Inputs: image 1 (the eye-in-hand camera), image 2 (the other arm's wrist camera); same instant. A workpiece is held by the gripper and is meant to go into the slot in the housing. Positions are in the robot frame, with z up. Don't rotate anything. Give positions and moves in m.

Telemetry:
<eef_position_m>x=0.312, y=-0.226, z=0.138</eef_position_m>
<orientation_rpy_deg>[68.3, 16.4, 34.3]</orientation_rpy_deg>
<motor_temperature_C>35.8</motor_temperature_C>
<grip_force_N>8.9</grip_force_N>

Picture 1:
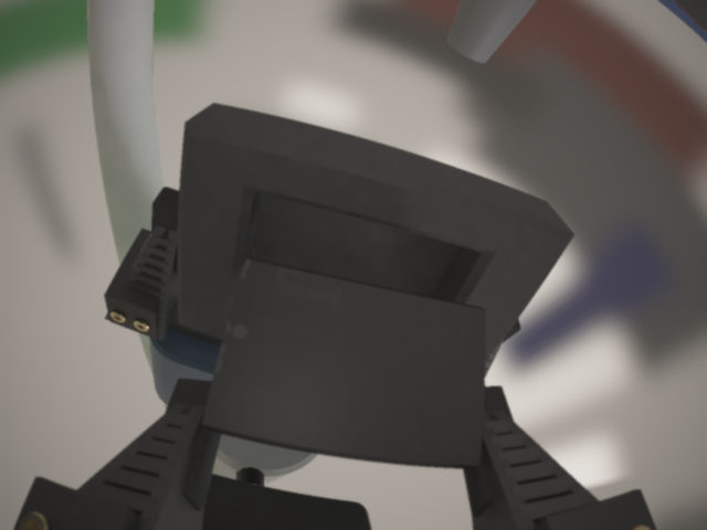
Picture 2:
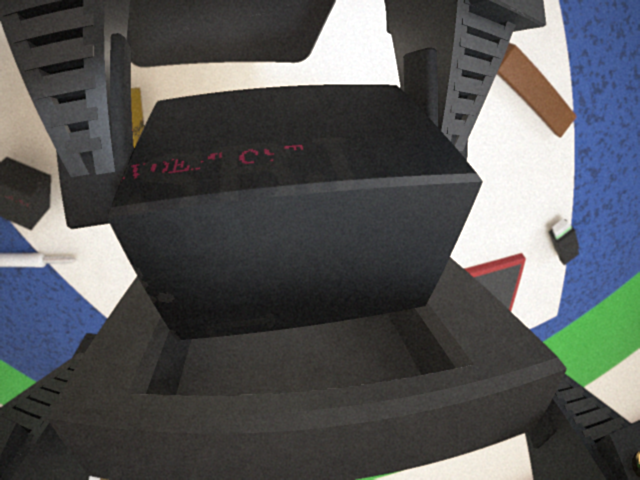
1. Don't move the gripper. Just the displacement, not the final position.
x=0.000, y=0.000, z=0.000
